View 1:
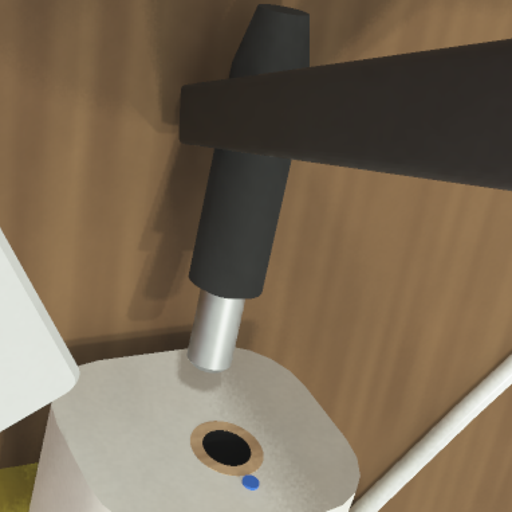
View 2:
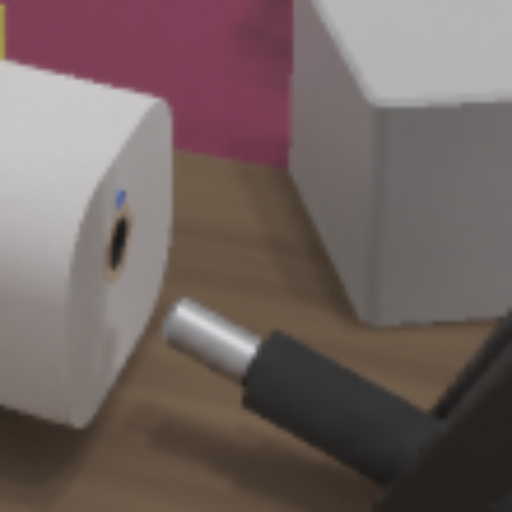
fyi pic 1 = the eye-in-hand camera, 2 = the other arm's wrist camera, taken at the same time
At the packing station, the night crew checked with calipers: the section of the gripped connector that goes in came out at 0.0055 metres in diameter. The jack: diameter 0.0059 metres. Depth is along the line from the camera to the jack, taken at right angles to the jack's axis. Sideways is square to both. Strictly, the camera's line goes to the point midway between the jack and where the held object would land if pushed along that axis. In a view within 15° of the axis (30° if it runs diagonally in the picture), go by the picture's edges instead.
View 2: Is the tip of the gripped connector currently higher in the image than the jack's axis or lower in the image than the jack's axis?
lower
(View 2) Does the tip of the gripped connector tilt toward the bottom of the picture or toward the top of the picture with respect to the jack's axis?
up
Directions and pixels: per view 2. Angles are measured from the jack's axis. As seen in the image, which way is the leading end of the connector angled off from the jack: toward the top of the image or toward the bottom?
top
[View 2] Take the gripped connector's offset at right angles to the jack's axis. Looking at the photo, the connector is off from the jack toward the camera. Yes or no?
No
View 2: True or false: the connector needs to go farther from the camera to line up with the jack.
False
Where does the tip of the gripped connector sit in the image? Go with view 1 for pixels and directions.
[207, 365]
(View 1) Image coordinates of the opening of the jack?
[226, 447]
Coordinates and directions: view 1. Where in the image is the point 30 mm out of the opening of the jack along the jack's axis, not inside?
[289, 243]
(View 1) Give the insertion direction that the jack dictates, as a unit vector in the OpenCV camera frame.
[-0.15, 0.87, 0.47]
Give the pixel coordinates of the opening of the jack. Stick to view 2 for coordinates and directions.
[117, 243]
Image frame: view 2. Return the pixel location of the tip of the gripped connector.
[169, 317]
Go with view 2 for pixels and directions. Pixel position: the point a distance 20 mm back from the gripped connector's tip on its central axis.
[336, 410]
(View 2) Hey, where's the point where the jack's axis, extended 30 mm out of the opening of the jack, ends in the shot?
[385, 315]
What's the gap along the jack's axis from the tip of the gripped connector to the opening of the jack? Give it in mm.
6.1 mm
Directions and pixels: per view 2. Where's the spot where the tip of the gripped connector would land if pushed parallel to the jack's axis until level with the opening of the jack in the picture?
[117, 302]
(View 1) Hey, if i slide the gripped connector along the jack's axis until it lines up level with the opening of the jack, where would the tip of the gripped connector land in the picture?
[196, 403]
